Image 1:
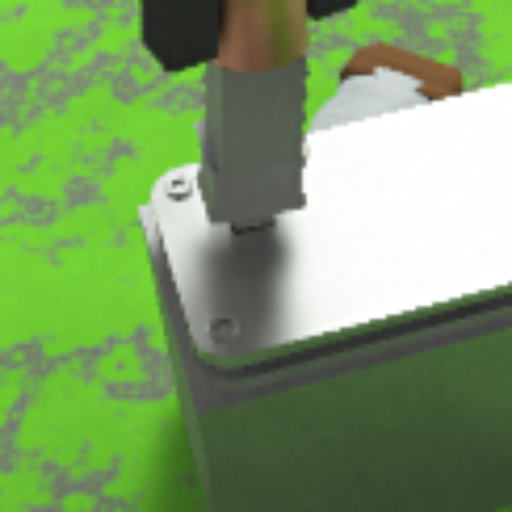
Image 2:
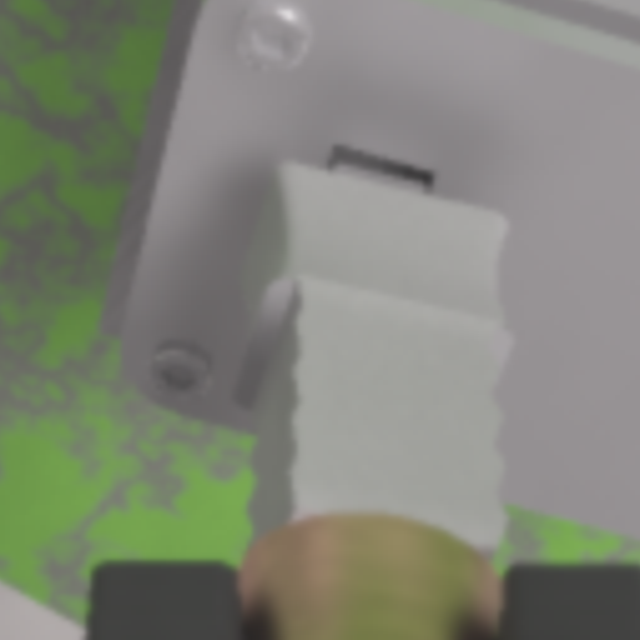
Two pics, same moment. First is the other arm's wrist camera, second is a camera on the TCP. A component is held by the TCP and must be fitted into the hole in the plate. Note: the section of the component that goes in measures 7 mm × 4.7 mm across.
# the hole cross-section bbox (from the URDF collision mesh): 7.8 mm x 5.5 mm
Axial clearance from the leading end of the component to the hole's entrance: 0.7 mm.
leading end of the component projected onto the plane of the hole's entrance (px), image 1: [250, 220]
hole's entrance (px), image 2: [375, 187]
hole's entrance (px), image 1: [250, 218]
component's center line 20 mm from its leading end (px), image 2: [371, 367]
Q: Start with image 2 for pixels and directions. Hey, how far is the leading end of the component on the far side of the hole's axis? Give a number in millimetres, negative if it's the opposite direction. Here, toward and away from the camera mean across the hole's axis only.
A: 0.3
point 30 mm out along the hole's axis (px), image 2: [333, 443]
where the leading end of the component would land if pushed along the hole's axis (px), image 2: [372, 190]
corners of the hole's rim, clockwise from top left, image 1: [226, 212], [267, 202], [276, 224], [233, 235]
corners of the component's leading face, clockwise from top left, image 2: [336, 161], [424, 182], [407, 230], [319, 209]
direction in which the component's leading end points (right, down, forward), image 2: [-0.01, -0.77, 0.64]
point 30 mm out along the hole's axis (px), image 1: [236, 101]
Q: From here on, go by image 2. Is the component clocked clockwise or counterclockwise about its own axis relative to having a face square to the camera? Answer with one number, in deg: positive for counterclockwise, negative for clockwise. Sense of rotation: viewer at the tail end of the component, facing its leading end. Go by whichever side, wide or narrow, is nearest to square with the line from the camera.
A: -16
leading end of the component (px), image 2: [372, 196]
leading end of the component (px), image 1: [250, 217]
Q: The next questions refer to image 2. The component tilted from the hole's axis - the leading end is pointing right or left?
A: left
